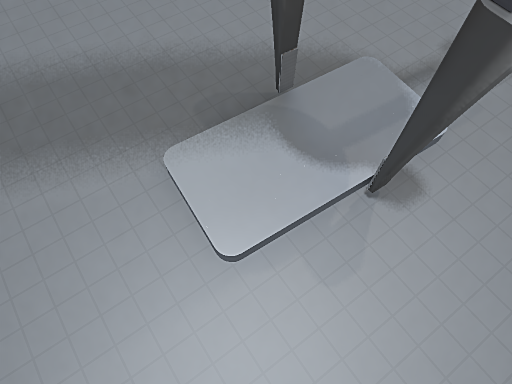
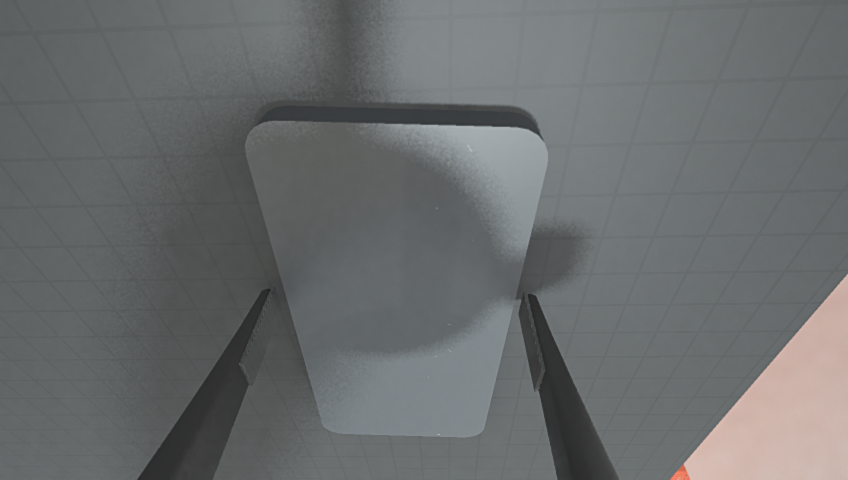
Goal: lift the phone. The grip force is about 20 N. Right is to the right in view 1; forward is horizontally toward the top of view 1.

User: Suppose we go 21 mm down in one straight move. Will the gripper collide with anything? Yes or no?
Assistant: Yes
